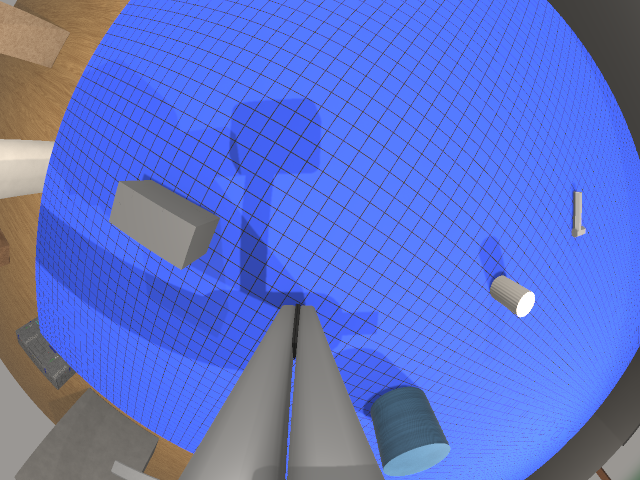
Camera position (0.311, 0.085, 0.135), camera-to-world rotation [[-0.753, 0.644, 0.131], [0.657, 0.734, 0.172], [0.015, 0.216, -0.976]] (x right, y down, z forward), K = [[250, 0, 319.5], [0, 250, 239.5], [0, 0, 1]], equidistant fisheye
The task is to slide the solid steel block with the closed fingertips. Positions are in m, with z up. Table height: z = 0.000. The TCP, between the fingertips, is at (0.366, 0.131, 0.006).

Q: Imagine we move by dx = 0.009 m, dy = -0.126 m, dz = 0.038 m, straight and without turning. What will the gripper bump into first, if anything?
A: The solid steel block

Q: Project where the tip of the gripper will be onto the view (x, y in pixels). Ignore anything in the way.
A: (104, 163)
